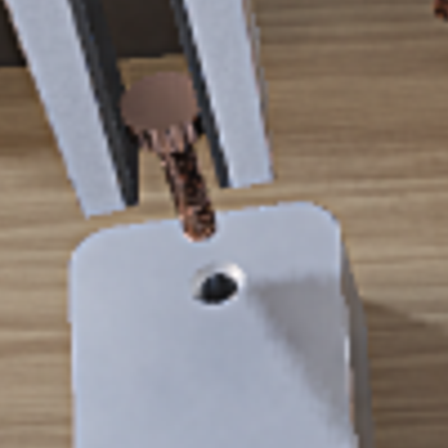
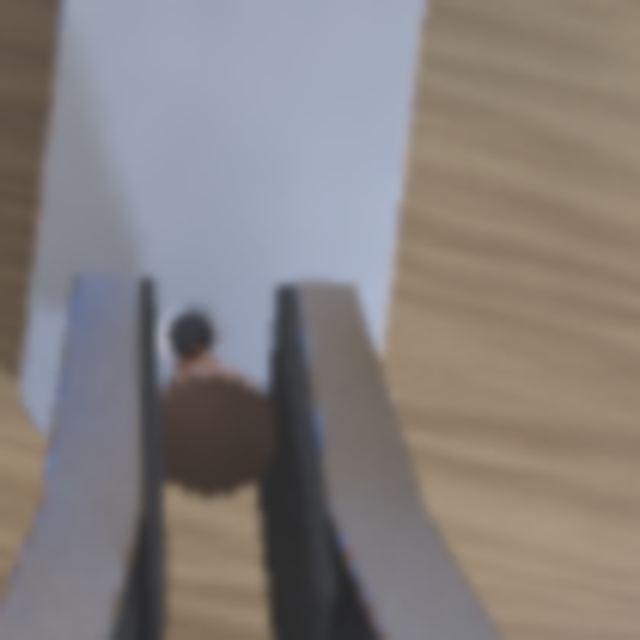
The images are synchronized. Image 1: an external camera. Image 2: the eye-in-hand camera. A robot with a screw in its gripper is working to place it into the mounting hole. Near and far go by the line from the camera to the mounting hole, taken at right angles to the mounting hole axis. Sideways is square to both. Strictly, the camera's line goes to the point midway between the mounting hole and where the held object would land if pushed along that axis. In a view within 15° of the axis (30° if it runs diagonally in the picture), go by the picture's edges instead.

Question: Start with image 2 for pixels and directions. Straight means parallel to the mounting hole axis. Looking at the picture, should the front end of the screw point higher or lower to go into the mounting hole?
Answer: lower
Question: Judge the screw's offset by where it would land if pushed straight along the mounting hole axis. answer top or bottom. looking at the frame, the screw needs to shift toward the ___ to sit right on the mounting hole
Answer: top
